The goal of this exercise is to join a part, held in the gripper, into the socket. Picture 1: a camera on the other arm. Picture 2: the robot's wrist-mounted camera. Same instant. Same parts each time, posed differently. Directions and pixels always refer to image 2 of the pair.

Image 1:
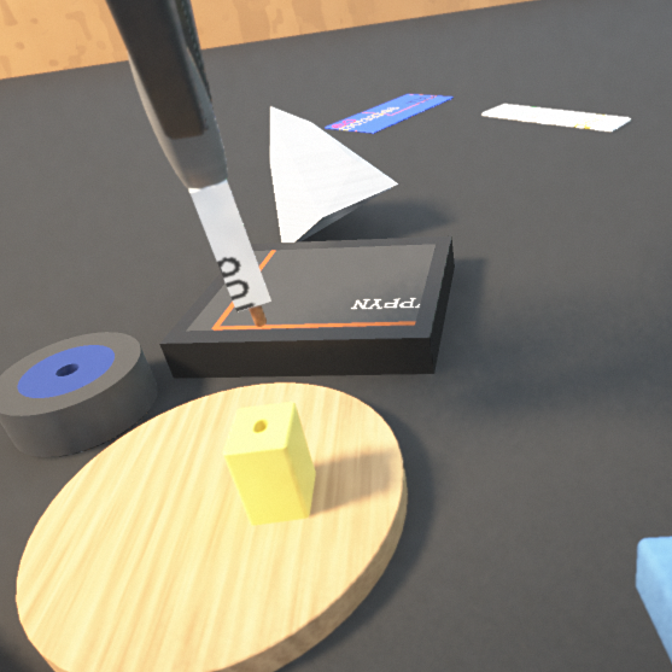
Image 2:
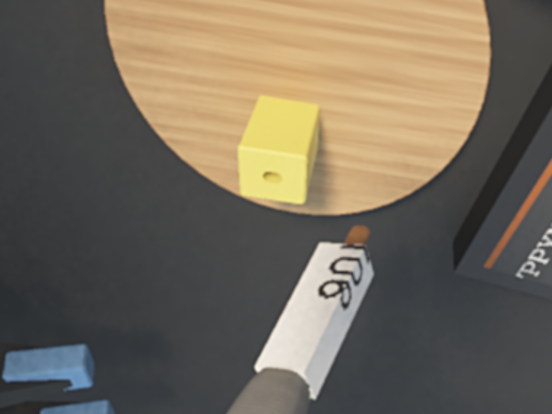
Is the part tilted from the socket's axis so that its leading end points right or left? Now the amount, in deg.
right, 13°

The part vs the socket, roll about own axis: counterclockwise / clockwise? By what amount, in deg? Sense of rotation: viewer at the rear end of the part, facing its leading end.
counterclockwise, 19°
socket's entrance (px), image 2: (272, 177)
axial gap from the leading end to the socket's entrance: 12.3 mm

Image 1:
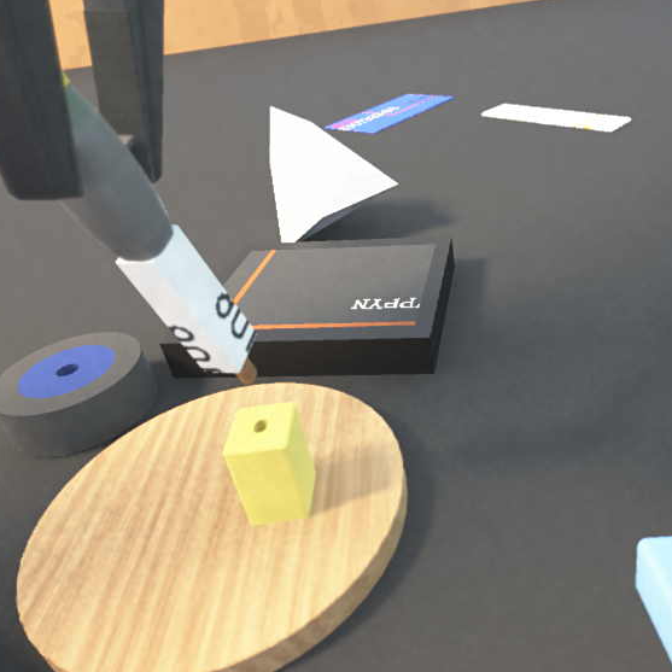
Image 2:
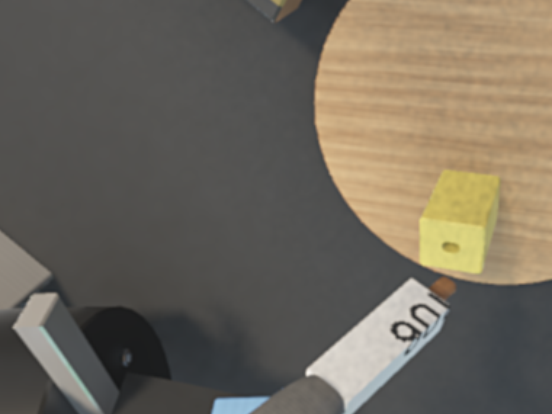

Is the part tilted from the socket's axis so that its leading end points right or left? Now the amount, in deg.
right, 19°

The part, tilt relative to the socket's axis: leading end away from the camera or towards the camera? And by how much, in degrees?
away, 2°

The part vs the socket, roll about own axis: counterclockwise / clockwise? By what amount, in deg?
clockwise, 17°
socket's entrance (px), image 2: (450, 247)
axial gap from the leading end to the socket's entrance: 10.5 mm

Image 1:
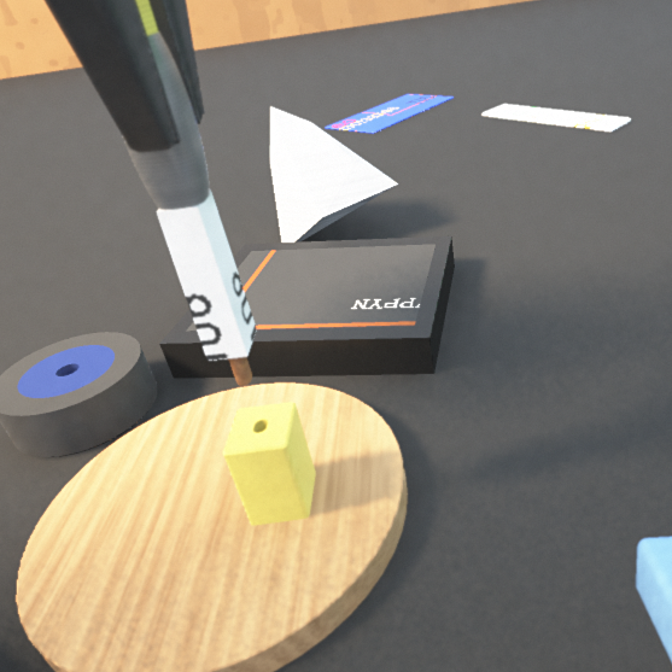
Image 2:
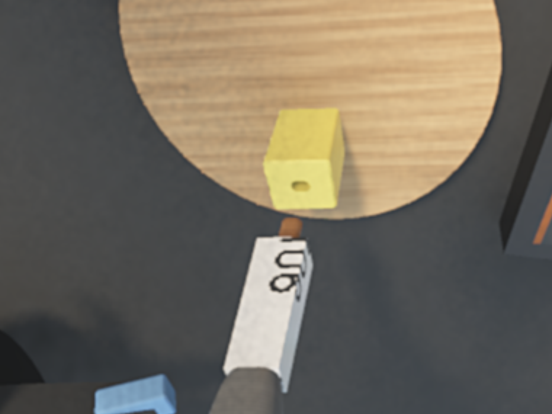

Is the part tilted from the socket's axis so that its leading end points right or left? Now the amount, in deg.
0°

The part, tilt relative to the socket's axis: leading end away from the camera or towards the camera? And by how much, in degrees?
0°

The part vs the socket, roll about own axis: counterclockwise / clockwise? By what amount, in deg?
0°

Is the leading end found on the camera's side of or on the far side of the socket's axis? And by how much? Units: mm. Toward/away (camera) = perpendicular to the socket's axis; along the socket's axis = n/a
0.0 mm
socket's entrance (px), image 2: (300, 186)
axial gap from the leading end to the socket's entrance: 11.1 mm
